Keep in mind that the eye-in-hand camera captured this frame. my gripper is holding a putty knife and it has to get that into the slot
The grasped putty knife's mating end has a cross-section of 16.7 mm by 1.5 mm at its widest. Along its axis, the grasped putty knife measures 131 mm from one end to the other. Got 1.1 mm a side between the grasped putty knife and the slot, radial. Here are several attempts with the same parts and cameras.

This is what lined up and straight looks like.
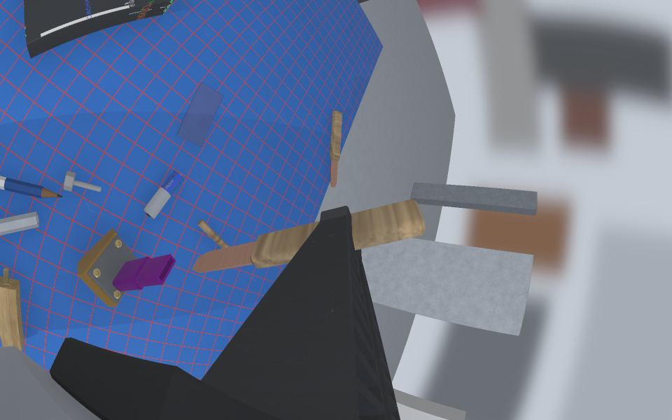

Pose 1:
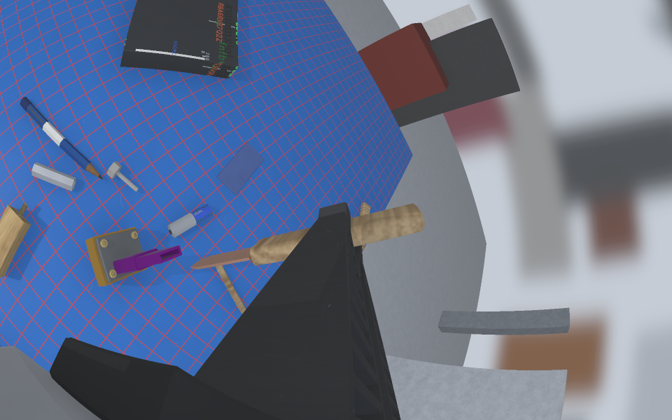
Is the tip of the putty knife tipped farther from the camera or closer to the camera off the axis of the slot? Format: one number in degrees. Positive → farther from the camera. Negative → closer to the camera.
0
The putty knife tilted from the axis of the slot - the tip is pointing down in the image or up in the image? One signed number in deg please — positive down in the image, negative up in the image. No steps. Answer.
0
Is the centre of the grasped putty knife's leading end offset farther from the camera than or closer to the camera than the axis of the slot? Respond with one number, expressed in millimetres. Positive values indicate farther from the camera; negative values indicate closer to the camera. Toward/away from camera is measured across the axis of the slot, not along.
-3
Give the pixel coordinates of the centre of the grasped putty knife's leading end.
[195, 263]
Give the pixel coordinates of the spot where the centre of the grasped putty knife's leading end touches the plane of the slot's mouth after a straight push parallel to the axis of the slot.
[169, 268]

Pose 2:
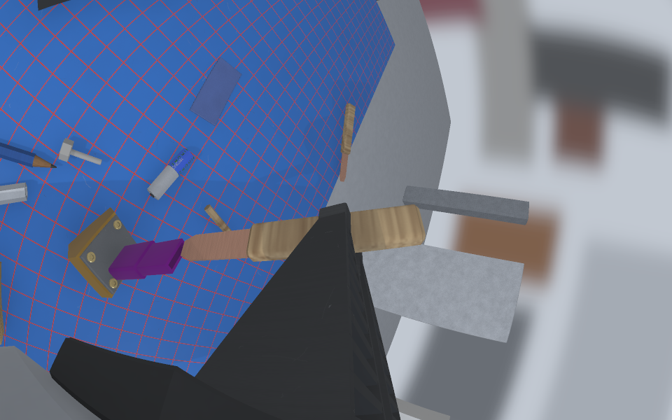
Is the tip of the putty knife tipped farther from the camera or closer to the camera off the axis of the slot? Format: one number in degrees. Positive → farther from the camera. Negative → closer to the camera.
-3
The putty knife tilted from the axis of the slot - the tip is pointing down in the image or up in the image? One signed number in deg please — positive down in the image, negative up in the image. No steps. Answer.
-3
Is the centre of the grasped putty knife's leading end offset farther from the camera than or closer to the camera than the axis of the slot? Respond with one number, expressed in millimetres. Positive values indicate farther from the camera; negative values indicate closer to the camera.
5
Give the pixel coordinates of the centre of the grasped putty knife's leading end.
[183, 248]
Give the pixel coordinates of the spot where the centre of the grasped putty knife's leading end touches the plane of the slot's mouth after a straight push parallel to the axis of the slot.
[181, 248]

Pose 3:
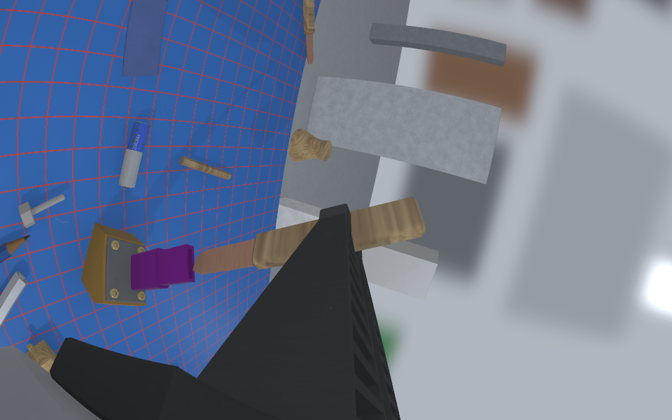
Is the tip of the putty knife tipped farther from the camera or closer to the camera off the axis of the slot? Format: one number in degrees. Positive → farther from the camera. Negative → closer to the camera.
0
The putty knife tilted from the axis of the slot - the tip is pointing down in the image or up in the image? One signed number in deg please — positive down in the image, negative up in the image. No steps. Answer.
0
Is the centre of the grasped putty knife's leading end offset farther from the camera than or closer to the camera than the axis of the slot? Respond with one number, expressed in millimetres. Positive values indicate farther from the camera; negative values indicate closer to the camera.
4
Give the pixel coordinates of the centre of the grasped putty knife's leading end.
[194, 263]
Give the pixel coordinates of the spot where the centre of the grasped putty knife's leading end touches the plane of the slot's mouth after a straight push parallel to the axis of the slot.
[194, 263]

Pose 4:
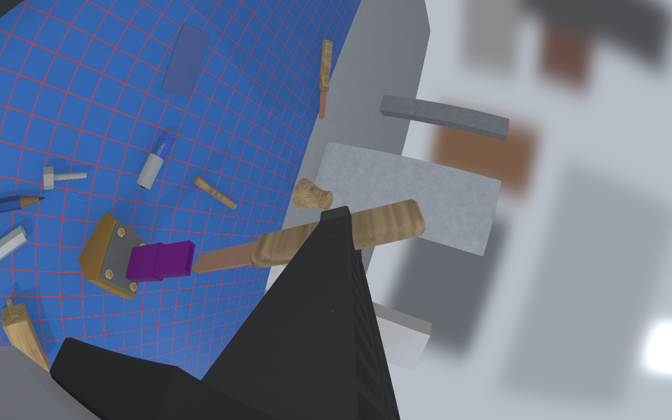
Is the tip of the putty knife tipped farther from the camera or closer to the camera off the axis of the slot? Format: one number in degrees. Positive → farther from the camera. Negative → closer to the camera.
4
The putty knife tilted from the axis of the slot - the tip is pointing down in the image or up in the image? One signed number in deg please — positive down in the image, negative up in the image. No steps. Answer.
3
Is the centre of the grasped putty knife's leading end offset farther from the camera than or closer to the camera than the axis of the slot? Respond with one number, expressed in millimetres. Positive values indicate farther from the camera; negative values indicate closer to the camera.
-4
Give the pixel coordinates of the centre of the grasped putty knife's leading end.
[195, 263]
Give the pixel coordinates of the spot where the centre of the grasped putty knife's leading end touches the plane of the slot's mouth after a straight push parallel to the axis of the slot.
[186, 264]
